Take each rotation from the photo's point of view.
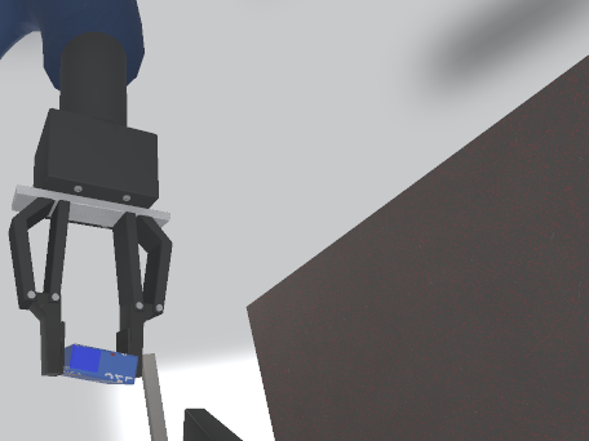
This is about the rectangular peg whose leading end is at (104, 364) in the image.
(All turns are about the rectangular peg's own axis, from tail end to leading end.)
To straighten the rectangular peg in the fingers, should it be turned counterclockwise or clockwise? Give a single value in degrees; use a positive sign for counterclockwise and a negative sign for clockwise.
8
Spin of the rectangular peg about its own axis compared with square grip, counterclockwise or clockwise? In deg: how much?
8° clockwise
